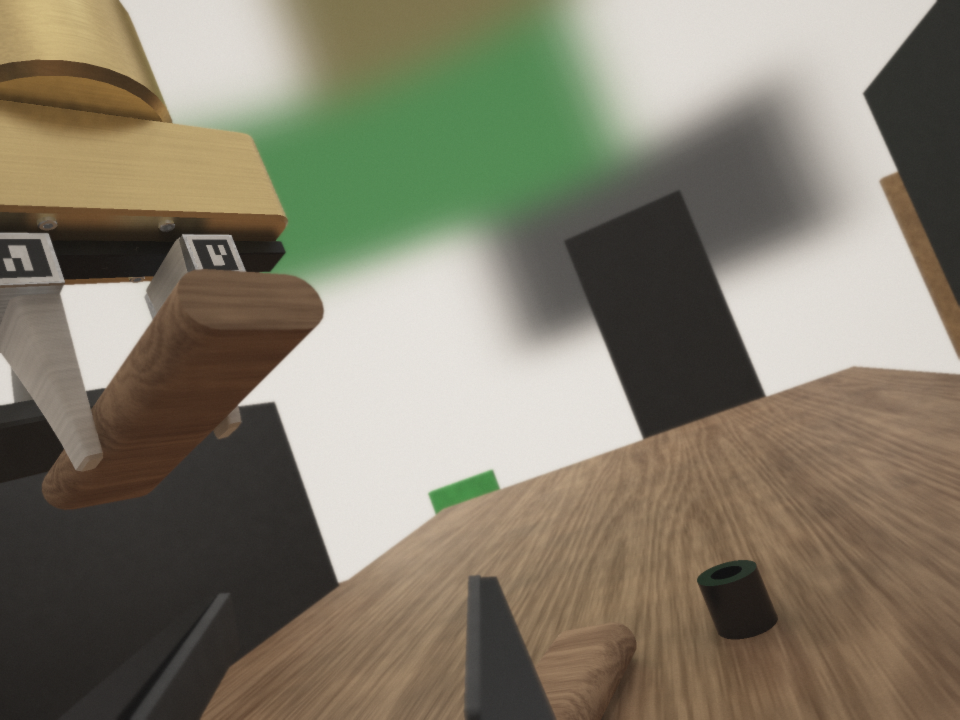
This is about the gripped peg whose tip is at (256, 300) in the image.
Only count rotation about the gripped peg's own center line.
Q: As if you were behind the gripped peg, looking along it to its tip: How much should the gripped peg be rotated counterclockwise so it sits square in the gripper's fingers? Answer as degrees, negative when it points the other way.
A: -5

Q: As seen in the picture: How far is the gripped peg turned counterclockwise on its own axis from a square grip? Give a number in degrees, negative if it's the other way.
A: -5

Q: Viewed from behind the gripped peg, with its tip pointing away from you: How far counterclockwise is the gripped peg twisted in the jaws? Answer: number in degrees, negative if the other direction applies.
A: +5
